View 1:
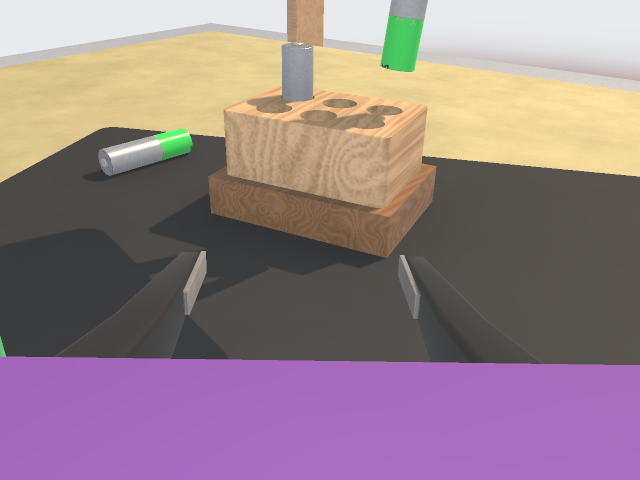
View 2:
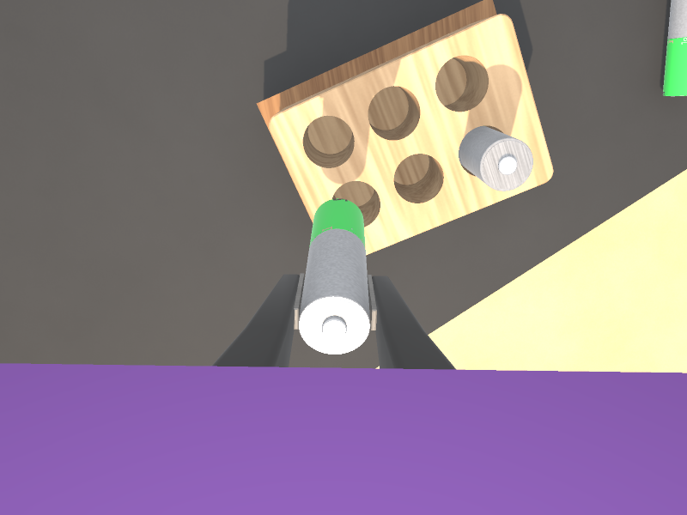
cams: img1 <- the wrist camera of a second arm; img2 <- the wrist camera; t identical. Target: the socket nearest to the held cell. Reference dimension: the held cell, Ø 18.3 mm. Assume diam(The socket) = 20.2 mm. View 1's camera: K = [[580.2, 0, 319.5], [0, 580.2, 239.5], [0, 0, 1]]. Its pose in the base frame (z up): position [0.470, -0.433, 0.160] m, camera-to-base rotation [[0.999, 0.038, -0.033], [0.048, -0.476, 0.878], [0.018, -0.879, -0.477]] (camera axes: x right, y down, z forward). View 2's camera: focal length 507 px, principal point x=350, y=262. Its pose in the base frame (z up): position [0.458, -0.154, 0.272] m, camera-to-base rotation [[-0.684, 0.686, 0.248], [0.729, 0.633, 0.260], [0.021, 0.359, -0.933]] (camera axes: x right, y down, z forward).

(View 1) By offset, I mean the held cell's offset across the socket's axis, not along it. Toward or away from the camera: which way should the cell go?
Away from the camera
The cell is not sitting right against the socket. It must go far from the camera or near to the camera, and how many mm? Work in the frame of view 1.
Far from the camera, by 5 mm.
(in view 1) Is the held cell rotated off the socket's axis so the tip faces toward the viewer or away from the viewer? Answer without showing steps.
toward
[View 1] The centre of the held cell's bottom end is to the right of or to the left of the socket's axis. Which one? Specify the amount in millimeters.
5 mm right
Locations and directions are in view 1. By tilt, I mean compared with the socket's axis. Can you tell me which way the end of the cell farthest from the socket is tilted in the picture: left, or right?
Right
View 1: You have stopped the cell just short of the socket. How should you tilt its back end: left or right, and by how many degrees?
Left, 6°
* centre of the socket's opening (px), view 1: x=384, y=110
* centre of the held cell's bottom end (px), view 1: x=397, y=68
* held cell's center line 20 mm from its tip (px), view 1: x=404, y=29
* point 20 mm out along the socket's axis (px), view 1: x=387, y=73
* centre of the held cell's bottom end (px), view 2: x=338, y=221
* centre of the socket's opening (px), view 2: x=355, y=205
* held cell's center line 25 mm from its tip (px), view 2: x=337, y=253
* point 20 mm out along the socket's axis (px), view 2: x=357, y=218
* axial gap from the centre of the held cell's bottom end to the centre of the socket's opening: 24 mm
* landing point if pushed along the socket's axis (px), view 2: x=338, y=205
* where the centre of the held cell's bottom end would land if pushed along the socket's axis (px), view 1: x=393, y=113
